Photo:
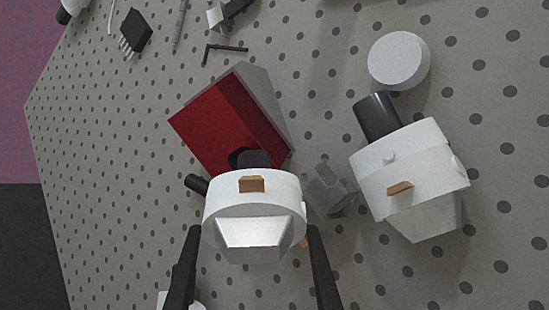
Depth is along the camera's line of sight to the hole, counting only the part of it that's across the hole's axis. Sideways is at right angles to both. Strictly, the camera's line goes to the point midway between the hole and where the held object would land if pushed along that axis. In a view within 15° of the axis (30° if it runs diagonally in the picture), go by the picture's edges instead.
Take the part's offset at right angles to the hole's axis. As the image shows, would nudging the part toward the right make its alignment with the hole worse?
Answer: Yes
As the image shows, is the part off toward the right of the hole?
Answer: Yes
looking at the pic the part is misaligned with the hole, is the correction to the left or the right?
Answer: to the left
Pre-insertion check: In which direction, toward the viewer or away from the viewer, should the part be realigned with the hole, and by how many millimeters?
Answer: Away from the viewer, 10.1 mm
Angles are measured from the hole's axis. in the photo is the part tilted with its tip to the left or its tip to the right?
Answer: left
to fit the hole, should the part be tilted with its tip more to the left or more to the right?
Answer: right
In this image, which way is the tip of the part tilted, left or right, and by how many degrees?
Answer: Left, 18.4 degrees
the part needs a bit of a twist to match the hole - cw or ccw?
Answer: ccw
